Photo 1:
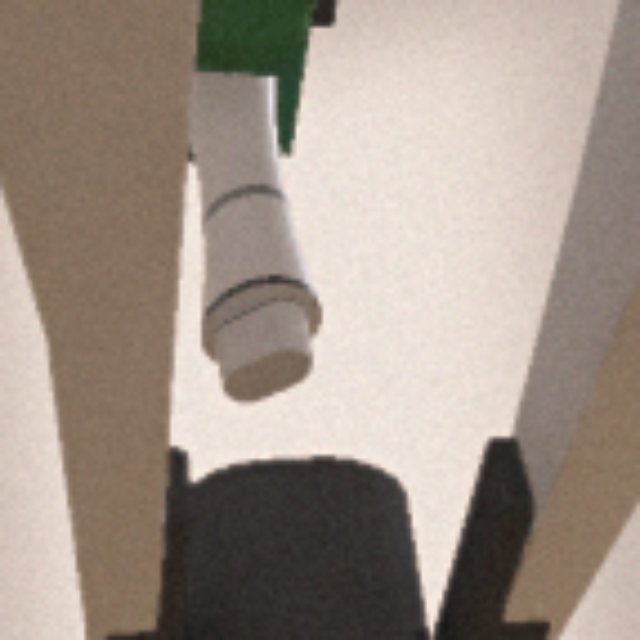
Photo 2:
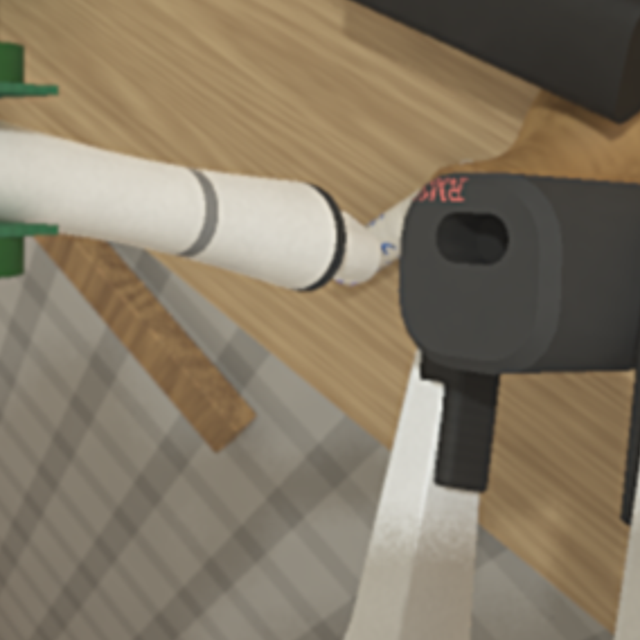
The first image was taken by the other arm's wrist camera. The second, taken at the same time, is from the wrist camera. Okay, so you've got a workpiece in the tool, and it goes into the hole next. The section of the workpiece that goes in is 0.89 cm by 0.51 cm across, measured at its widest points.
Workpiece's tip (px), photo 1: [267, 376]
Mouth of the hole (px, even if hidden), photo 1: [285, 541]
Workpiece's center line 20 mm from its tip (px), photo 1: [247, 232]
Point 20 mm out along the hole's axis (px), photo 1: [264, 359]
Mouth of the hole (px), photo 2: [471, 238]
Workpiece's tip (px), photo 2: [350, 247]
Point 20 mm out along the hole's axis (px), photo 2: [328, 232]
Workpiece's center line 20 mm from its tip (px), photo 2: [191, 213]
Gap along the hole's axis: 17 mm
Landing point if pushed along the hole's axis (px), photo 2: [470, 251]
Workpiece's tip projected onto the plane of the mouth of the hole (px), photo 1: [285, 532]

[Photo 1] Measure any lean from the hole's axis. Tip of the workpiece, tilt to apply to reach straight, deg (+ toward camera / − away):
-7°

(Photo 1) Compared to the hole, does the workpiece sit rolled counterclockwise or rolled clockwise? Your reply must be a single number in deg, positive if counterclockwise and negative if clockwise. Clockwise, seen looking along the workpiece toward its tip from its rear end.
-29

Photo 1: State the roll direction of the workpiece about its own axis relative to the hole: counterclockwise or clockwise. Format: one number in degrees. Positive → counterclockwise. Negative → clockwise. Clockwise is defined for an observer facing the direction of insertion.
-29

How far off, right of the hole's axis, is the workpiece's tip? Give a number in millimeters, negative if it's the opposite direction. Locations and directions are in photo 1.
0

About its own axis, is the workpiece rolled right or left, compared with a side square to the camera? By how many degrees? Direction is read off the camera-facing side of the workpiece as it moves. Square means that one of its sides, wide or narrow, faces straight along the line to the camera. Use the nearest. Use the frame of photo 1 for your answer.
20 deg left

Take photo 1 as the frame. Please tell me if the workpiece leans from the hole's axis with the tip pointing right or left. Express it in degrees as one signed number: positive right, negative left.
1

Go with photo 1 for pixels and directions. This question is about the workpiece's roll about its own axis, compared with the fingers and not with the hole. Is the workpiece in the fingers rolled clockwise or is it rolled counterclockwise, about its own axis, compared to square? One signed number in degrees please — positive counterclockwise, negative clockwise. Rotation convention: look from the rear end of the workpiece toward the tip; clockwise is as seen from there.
-29

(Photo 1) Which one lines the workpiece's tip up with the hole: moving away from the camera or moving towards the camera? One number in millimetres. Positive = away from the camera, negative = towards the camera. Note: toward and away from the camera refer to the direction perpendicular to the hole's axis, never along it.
1
